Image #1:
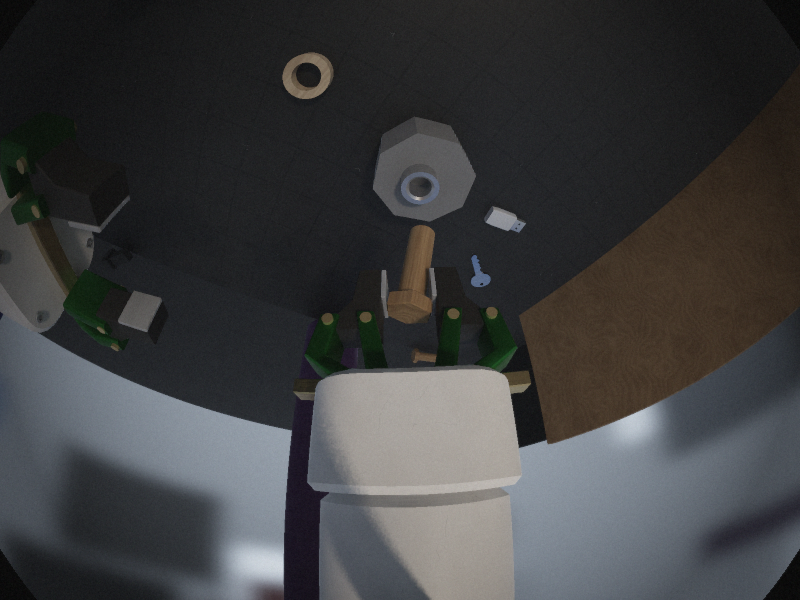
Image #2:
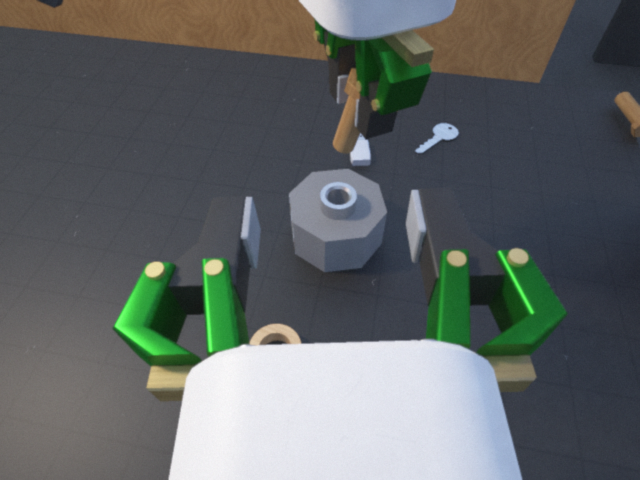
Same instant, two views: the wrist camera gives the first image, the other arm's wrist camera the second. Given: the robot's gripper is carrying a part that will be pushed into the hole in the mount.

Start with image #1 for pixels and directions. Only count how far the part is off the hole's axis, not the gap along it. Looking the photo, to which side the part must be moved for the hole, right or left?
Right

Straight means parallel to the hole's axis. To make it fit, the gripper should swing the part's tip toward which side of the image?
Left

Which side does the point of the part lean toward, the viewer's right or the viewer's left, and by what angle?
The viewer's right, 11.9°

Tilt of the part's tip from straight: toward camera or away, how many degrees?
Toward, 7.3°
